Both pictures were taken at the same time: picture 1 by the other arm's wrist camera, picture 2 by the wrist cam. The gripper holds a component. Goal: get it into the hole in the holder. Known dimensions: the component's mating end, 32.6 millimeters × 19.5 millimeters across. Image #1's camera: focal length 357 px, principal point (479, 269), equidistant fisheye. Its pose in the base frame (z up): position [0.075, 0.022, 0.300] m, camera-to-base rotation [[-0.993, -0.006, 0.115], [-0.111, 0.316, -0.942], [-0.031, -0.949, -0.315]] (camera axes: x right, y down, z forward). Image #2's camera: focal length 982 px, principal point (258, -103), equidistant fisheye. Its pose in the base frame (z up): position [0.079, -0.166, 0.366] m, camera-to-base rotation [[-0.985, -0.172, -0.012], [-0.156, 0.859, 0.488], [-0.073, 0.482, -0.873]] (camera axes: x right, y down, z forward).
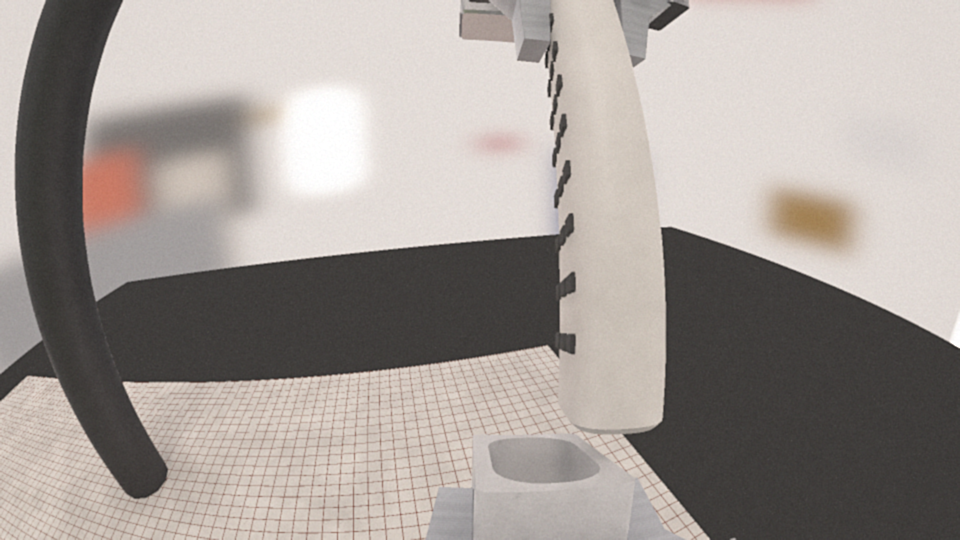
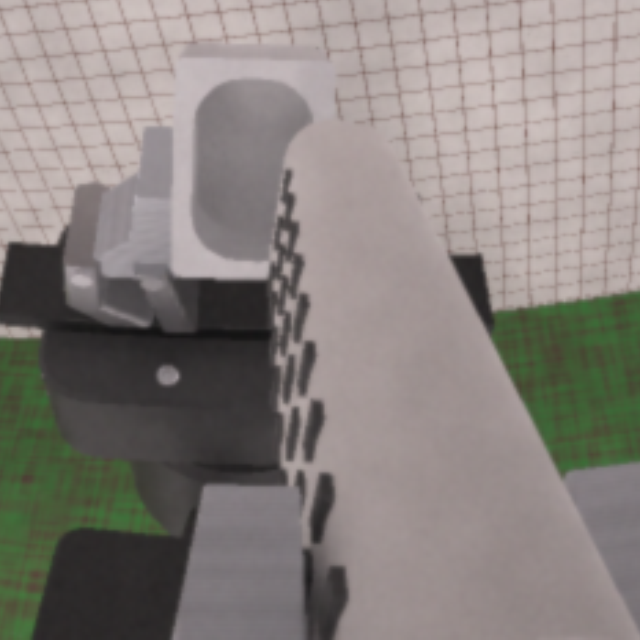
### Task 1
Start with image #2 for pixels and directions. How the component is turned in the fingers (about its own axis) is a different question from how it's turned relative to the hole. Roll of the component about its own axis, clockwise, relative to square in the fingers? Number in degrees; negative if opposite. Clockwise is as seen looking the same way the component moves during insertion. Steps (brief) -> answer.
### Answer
Across its leading end, its midline runs from (285, 200) to (378, 211)
Square in the fingers, that would run from (285, 205) to (378, 206)
So it's rolled about 6° clockwise
Final answer: 6
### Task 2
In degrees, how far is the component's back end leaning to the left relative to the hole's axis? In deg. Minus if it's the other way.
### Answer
1
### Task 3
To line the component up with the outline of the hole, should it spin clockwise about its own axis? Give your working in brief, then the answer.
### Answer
Across its leading end, its midline runs from (285, 200) to (378, 211)
Matched to the hole, that would run from (285, 205) to (378, 206)
So it's rolled about 6° clockwise
Final answer: no
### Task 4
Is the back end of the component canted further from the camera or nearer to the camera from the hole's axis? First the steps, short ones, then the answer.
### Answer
If it were straight, the component would be seen about 17° from end-on
It's seen about 20° from end-on
Its back end leans 20 - 17 = 3° further from the camera, so its leading end points nearer to the camera
Final answer: further
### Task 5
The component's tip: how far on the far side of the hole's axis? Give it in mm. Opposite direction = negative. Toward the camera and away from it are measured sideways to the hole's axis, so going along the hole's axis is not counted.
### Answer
6.5
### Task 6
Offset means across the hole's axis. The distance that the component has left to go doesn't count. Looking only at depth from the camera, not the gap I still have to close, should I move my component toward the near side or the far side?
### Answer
Toward the near side.
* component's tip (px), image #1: (604, 415)
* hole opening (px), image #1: (539, 455)
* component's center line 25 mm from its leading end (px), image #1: (607, 305)
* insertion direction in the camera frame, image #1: [-0.03, 0.98, -0.22]
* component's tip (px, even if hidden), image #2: (332, 206)
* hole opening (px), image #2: (252, 172)
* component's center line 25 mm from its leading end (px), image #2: (344, 259)
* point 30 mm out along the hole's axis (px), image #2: (254, 219)
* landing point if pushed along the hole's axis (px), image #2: (327, 191)
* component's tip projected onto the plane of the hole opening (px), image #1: (602, 456)
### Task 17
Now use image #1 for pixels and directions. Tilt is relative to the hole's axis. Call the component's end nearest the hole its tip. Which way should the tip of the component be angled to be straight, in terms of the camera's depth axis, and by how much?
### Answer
Toward the camera, 3°
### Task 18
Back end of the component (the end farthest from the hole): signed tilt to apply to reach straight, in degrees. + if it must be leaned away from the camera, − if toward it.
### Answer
3°
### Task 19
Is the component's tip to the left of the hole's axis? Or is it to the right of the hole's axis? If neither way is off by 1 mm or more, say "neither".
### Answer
right
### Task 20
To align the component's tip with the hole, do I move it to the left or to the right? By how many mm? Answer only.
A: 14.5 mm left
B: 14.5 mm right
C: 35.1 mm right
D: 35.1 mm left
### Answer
A
